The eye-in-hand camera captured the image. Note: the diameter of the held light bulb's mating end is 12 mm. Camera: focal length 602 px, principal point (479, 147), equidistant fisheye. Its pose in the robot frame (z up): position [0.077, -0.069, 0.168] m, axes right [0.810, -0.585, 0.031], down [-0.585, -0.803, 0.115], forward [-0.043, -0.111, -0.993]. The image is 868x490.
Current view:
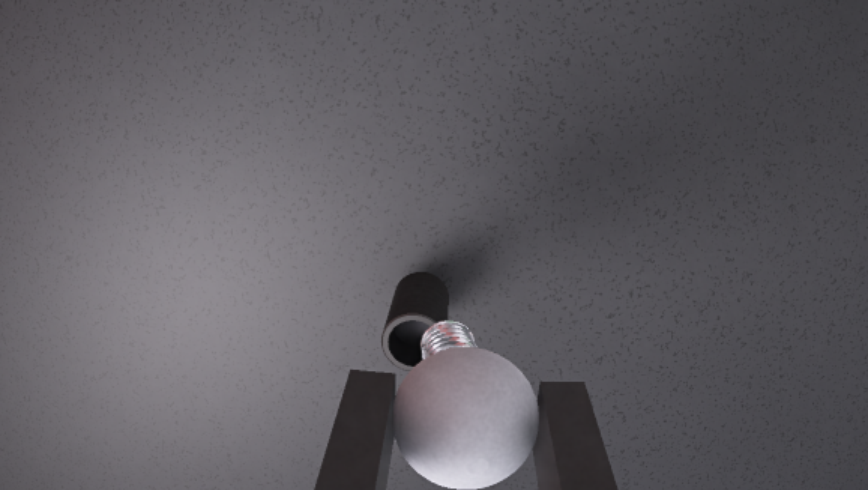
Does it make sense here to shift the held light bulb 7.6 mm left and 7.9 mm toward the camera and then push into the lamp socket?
No. That move goes the wrong way. Swing the held light bulb's back end 9° left and 5° toward the camera, pivoting on its leading end. Shift the held light bulb 7.6 mm left and 7.9 mm away from the camera. Then guide it straight in.
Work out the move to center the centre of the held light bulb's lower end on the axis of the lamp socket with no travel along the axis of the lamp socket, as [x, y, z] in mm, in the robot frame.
[-11.0, -0.6, 0.0]
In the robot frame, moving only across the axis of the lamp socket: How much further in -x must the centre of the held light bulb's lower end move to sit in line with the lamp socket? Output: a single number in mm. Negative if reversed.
11.0
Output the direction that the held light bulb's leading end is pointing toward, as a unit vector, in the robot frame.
[-0.05, 0.17, -0.98]
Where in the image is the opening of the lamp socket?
(413, 343)
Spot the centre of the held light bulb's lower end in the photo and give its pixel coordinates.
(447, 341)
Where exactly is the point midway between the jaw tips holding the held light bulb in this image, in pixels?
(465, 406)
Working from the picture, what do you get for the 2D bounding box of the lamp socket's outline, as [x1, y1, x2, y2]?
[388, 320, 439, 366]
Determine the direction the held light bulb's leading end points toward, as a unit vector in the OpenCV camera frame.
[-0.17, -0.22, 0.96]
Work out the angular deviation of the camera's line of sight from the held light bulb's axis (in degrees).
32°
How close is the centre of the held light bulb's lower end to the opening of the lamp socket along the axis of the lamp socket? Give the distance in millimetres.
13.4 mm
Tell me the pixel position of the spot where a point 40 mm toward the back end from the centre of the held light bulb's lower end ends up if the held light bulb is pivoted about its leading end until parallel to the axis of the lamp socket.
(442, 444)
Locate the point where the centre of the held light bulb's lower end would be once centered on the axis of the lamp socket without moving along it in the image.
(409, 368)
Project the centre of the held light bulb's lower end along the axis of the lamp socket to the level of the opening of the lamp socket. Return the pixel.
(448, 318)
